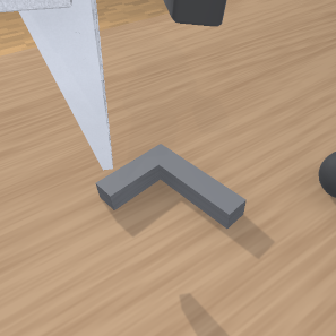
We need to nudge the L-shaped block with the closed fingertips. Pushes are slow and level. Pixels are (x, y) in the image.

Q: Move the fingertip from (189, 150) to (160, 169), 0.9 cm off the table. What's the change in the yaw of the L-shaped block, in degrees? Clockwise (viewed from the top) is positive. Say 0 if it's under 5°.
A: -20
